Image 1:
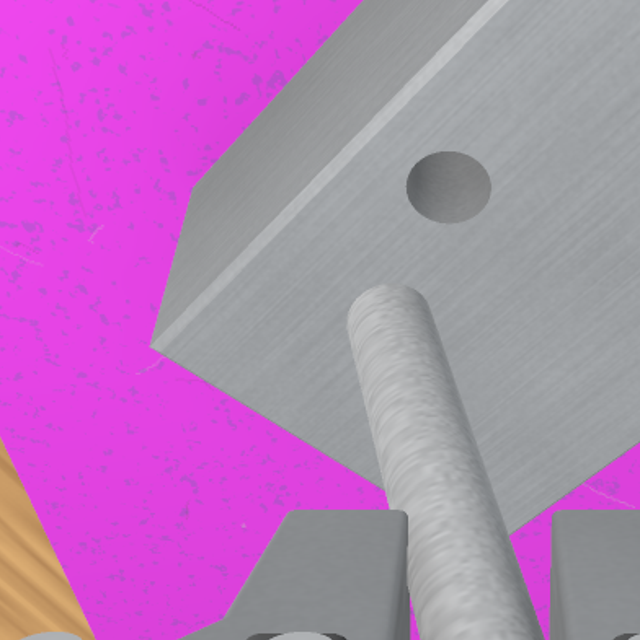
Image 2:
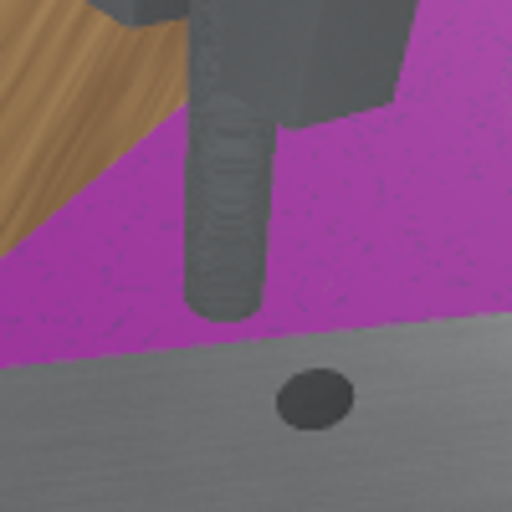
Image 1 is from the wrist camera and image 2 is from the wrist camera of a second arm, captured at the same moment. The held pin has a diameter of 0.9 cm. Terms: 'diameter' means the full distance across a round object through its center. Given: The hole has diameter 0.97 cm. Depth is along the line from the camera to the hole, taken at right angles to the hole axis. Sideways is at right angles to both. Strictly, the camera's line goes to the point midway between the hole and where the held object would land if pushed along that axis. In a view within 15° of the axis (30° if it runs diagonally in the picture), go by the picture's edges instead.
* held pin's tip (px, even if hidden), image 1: (387, 315)
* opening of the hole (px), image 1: (448, 188)
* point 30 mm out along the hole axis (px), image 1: (444, 359)
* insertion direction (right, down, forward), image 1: [0.00, -0.69, 0.72]
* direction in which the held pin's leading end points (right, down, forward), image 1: [-0.19, -0.56, 0.81]
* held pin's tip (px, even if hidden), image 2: (223, 300)
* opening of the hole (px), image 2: (315, 399)
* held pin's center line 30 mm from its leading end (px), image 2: (232, 111)
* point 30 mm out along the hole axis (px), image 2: (266, 232)
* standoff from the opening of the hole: 17.9 mm
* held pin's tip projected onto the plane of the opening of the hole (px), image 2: (255, 394)
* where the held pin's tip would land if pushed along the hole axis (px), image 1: (394, 219)
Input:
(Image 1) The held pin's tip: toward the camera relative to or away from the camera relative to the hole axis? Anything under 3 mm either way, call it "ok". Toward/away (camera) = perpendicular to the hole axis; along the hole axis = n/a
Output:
away
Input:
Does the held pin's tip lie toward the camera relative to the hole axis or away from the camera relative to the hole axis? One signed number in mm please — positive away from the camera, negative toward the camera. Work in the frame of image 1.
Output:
4.6
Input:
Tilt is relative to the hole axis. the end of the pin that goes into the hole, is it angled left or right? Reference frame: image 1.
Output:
left
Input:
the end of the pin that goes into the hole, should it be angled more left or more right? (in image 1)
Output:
right
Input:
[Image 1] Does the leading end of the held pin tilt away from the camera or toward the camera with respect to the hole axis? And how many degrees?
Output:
away, 10.0°
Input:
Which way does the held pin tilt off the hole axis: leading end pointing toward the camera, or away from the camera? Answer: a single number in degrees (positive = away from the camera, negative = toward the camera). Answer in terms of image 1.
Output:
10.0
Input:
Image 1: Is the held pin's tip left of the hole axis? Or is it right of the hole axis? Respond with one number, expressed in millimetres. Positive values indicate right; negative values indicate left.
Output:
-6.0
